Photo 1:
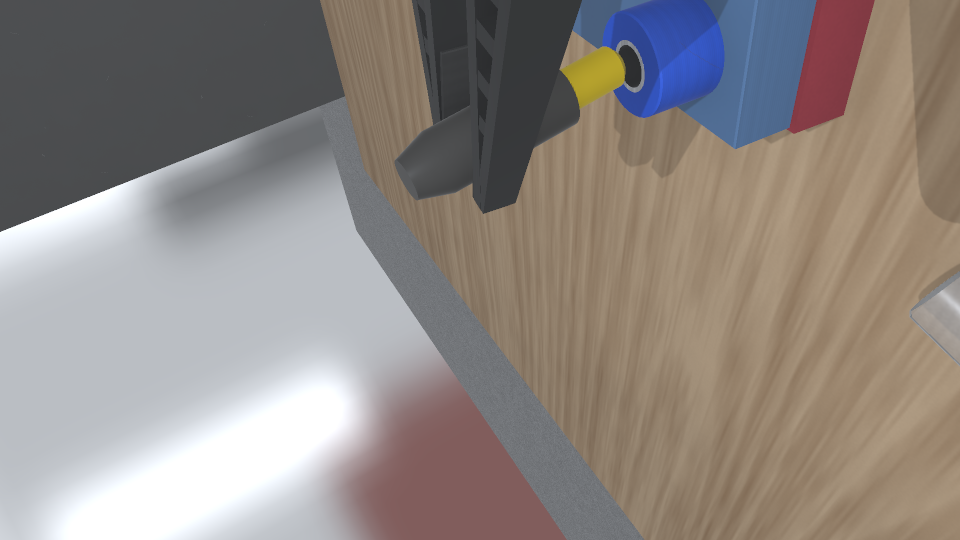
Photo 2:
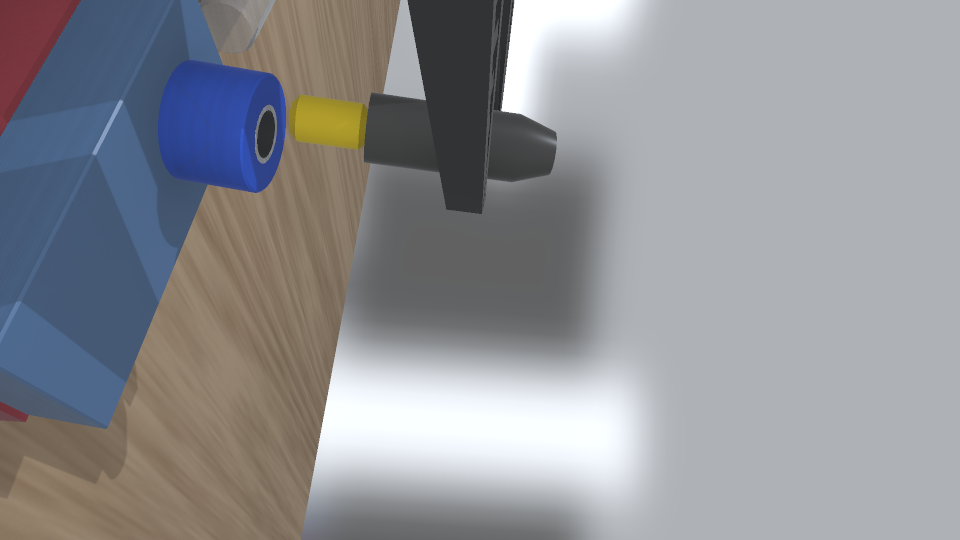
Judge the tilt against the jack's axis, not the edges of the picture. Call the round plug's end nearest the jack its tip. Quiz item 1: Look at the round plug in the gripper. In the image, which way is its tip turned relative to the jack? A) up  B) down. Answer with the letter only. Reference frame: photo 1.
A
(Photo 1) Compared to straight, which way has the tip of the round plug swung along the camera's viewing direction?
Away from the camera
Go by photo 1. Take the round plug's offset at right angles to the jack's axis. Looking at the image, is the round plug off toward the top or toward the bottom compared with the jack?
It's off toward the top of the image.
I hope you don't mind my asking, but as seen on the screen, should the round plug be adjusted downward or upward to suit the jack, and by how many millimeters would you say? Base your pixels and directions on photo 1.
Downward, 1.4 mm
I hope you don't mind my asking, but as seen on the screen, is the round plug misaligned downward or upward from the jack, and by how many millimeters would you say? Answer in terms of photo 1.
Upward, 1.4 mm
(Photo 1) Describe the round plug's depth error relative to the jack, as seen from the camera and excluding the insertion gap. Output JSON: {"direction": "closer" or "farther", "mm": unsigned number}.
{"direction": "closer", "mm": 3.9}
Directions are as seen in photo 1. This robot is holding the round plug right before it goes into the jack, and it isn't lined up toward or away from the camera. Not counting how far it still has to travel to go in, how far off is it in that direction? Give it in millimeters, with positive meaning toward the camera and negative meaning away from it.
+3.9 mm
